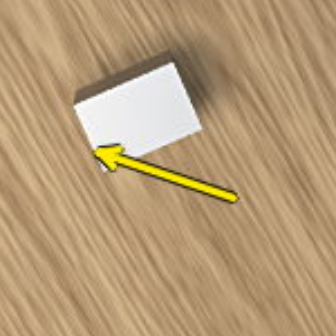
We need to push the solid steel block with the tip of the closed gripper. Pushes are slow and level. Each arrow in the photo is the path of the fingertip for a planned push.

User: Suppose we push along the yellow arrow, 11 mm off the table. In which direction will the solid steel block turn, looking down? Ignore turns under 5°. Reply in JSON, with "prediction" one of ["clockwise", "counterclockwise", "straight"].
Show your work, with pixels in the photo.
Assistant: The push goes from (233, 197) to (99, 152).
In the photo, it goes mostly left.
The center of mass is at (137, 109).
The push's line passes below the center of mass.
Pushing left, below the center of mass, turns it clockwise.
Answer: {"prediction": "clockwise"}
